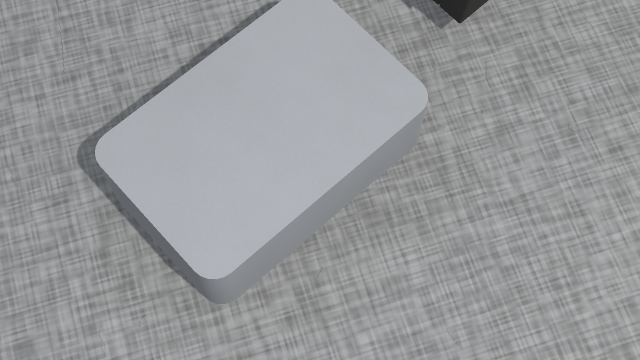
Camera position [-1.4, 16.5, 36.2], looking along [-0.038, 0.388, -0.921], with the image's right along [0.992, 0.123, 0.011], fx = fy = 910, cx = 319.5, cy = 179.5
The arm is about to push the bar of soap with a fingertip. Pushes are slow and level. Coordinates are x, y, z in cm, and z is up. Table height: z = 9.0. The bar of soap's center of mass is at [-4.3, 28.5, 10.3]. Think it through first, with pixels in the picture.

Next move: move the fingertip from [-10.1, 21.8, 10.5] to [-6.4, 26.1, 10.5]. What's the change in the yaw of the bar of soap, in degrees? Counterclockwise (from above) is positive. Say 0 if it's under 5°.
Center of mass: [266, 141]
Path: [30, 326] to [183, 203]
Looking along the push, its line passes 0.1 cm left of the center of mass.
That leaves almost no lever to turn it.
Answer: 0
